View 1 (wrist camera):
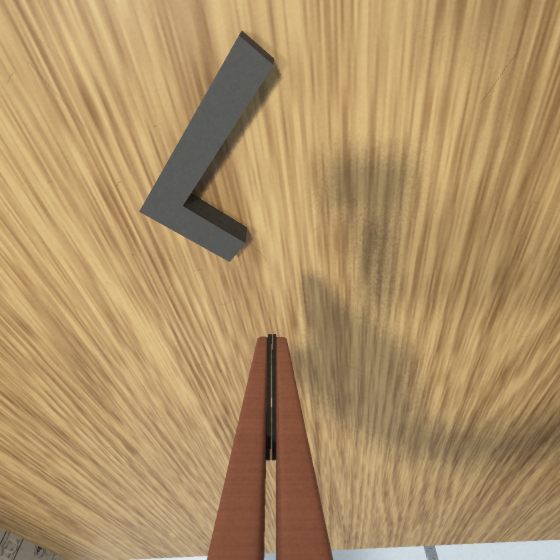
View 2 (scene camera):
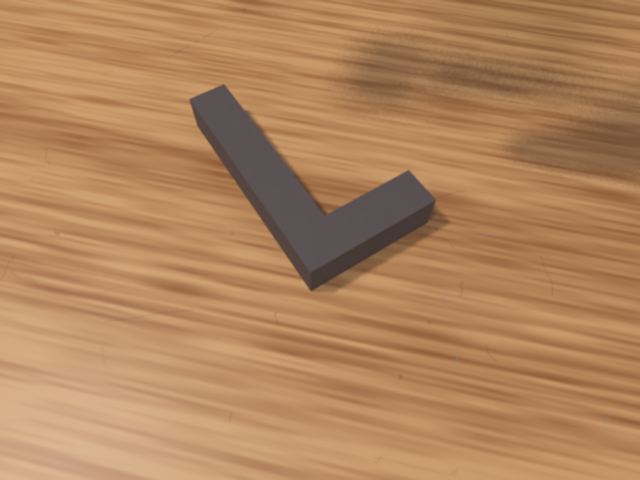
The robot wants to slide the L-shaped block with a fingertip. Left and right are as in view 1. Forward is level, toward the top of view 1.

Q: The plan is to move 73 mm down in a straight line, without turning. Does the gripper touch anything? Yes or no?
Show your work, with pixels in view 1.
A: Path of the gripper's tip: (271, 348) to (272, 237)
Height above the table: 101 mm to 28 mm
Nothing is in the way.
Answer: No
